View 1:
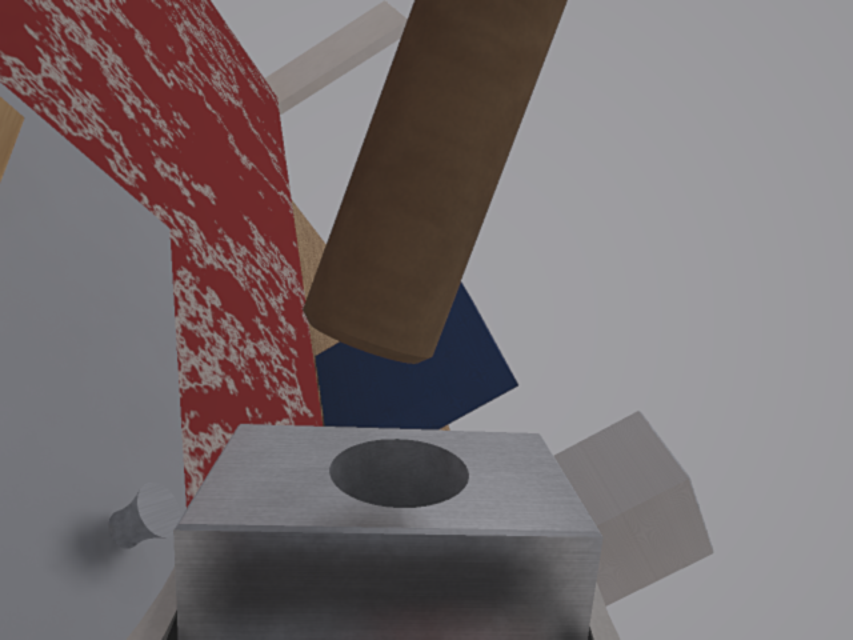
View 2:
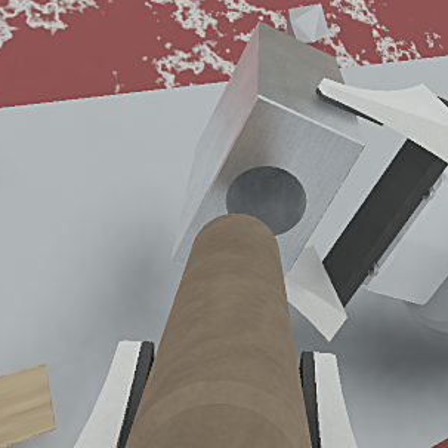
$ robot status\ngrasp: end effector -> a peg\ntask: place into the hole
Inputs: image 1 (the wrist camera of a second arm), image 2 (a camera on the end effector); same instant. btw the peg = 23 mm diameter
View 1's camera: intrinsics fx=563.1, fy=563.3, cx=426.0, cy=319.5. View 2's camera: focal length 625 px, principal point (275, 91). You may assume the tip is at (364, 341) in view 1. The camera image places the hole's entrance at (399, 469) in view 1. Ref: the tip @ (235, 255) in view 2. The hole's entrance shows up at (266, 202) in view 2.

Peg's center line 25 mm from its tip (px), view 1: (417, 200)
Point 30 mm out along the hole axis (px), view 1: (409, 293)
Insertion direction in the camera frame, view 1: [-0.06, 0.97, 0.23]
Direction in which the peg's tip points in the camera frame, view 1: [-0.35, 0.93, 0.07]
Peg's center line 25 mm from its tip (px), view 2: (232, 289)
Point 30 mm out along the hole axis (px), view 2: (266, 266)
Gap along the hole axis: 2.03 cm
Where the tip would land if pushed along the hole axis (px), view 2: (238, 213)
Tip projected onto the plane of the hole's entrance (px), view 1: (360, 452)
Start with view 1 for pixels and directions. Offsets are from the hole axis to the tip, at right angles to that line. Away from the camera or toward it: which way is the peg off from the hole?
away
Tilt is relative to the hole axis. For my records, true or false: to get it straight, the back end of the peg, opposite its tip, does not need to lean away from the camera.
True
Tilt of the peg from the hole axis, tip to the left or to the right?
Left
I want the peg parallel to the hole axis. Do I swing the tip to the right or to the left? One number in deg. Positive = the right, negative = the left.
18
